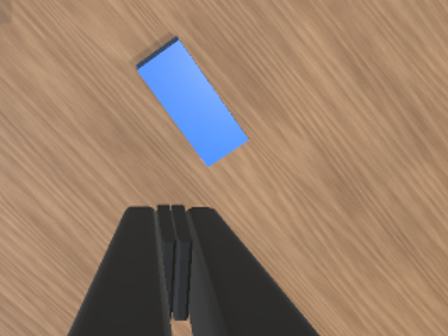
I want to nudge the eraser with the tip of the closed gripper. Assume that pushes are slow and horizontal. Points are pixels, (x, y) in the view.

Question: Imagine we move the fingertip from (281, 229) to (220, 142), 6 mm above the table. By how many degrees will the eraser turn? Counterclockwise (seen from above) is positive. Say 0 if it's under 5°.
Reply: 0

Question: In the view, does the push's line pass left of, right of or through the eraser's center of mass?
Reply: Through it

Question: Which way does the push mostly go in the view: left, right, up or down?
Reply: up
